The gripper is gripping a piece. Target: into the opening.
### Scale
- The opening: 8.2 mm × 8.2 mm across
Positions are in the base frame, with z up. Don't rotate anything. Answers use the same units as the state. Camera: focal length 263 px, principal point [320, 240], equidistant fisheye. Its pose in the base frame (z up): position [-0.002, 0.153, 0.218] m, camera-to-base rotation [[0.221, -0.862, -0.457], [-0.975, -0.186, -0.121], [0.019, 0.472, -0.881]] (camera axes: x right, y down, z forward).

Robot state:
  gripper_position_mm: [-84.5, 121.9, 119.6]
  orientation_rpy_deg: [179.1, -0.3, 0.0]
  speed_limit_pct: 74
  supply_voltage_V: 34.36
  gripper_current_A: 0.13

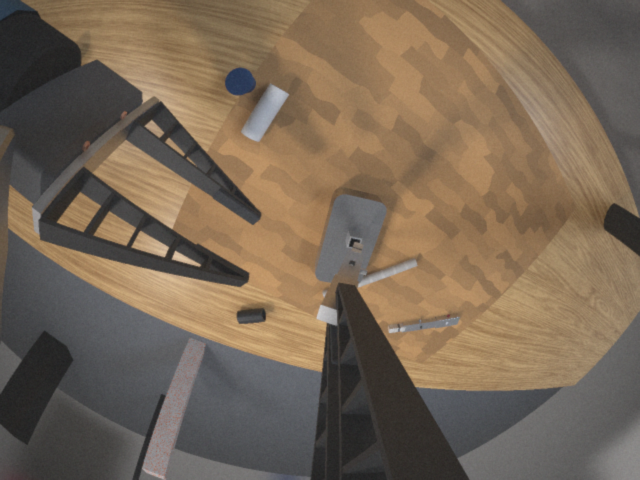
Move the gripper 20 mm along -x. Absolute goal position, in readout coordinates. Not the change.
[-104.5, 121.9, 119.6]
